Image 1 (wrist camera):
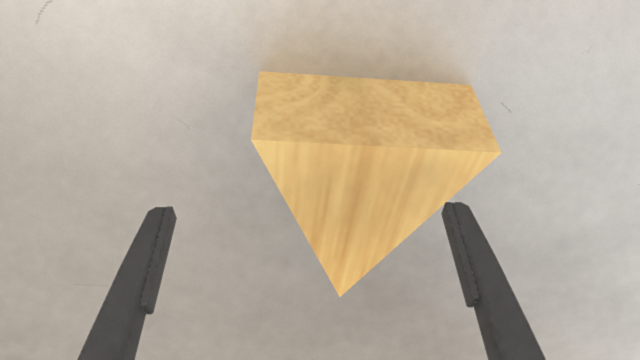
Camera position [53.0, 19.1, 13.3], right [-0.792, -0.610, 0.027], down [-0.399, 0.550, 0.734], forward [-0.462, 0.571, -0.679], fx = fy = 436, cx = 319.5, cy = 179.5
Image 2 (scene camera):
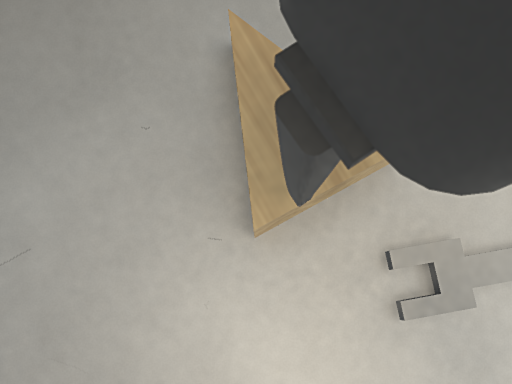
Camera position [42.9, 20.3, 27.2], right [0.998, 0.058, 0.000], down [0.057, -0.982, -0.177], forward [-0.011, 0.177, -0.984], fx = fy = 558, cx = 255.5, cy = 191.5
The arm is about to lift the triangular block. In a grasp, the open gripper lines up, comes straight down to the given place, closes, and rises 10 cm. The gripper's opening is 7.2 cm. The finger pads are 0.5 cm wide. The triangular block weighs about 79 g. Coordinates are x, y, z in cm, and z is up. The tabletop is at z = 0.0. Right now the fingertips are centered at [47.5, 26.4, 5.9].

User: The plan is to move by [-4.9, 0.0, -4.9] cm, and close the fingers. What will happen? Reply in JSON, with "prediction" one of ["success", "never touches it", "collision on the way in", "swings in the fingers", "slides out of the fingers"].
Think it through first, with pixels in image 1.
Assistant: Open fingertips: [317, 159] and [497, 156]
Their height above the table: 0.9 cm
Way in: a finger hits the triangular block at [315, 214].
Answer: {"prediction": "collision on the way in"}
